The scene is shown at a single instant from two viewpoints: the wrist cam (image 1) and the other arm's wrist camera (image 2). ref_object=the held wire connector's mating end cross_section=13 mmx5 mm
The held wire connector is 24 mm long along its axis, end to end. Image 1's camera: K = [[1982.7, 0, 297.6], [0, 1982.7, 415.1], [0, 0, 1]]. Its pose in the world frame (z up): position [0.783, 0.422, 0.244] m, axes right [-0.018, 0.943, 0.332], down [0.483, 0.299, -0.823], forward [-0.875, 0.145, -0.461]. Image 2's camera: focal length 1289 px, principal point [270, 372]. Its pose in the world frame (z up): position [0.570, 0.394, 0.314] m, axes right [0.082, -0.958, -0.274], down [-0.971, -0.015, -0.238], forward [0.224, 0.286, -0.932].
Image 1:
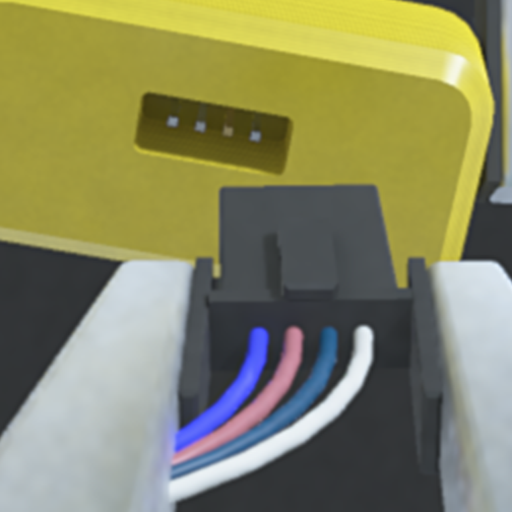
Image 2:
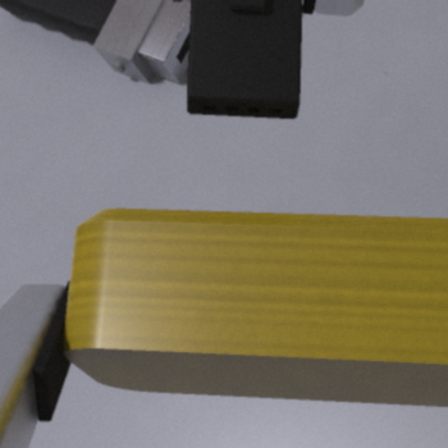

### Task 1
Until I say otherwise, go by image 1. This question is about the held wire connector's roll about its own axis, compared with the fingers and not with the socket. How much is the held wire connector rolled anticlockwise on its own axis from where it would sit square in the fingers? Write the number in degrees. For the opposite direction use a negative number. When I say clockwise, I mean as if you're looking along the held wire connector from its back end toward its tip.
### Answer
0
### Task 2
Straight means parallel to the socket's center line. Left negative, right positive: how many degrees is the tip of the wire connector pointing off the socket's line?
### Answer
-3°
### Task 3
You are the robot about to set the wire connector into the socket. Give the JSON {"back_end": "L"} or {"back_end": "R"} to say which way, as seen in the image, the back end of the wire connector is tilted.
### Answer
{"back_end": "R"}
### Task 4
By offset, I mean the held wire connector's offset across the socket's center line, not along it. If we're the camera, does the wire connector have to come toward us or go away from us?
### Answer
toward us
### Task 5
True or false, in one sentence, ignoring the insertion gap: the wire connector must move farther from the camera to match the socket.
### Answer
False, it must not move farther from the camera.
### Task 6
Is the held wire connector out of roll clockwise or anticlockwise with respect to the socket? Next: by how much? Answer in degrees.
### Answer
Anticlockwise, 10°
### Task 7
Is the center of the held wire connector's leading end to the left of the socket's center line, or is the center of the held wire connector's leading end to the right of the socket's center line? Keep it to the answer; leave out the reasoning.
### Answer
Right
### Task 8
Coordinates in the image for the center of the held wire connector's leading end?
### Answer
[298, 212]
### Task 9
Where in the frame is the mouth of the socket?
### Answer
[213, 134]
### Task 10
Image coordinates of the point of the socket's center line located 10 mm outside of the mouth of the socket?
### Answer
[208, 173]
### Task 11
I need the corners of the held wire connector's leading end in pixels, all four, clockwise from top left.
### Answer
[218, 184], [377, 182], [376, 239], [219, 241]
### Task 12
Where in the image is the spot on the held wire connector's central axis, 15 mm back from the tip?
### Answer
[305, 286]
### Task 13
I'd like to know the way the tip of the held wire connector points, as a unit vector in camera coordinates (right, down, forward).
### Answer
[-0.04, -0.46, 0.89]
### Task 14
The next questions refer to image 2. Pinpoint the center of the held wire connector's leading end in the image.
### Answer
[242, 109]
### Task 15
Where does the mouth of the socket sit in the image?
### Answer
[300, 237]
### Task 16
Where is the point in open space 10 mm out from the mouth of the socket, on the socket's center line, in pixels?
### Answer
[306, 153]
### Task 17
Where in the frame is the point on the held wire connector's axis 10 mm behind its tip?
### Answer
[245, 29]
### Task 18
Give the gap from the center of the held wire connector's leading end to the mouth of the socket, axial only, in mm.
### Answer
15.2 mm
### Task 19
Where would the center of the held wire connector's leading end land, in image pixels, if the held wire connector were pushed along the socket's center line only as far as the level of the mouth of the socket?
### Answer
[232, 235]
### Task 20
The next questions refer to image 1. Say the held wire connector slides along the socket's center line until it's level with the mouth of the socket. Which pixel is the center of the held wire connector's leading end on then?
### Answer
[299, 150]
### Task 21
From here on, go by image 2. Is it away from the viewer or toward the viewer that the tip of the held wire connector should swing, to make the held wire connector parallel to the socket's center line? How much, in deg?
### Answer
0°
